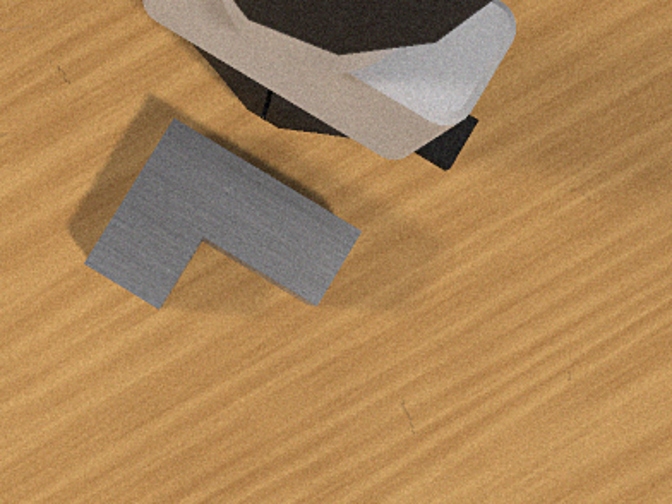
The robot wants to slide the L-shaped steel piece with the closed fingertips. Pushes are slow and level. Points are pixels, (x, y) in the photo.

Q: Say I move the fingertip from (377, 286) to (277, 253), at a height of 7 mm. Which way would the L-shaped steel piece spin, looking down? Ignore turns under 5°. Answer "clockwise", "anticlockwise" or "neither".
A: neither
